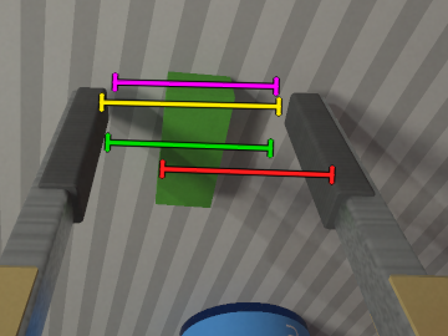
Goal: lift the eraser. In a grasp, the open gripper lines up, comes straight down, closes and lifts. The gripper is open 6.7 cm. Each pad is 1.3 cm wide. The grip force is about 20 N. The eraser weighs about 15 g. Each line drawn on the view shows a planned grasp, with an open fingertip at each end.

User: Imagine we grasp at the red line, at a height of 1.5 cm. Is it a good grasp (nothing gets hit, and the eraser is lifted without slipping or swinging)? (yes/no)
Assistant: no
